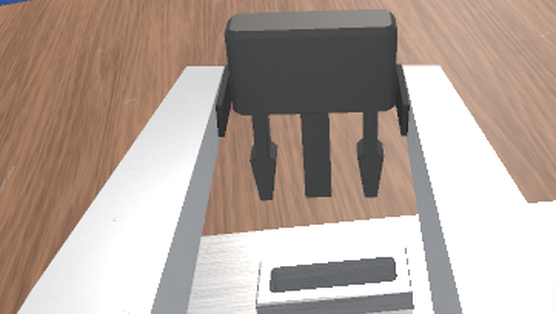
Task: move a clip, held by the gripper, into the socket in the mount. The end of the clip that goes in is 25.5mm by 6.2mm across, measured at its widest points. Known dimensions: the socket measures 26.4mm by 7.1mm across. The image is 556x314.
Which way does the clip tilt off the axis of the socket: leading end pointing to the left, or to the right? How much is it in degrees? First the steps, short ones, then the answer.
Leading end at [318, 188]
30 mm back along its center line: [312, 56]
If it were straight, that would be at [296, 58]
The difference has a component of 16.3 px to the right
At about 5.64 px/mm, that's 16.3 / 5.64 = 2.9 mm
Its top leans asin(2.9 / 30) = 6° that way, so its leading end points to the left
Final answer: 6° left

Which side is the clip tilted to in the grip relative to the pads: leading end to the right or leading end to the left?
right

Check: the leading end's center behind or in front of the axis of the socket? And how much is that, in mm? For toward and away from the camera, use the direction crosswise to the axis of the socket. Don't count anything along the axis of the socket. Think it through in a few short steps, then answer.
Leading end at [318, 188], socket at [332, 274]
Gap along the axis ≈ 19.4 mm
Pushed straight in, it lands at [330, 259]
Its miss has a component of 15.2 px away from the viewer
Scale that way ≈ 3.54 px/mm
Offset = 15.2 / 3.54 = 4.3 mm
Final answer: 4.3 mm behind
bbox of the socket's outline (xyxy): [268, 255, 397, 293]
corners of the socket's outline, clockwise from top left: [270, 267], [394, 255], [397, 281], [268, 293]
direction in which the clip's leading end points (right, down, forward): [0.03, 0.87, 0.49]
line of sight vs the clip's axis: 51°
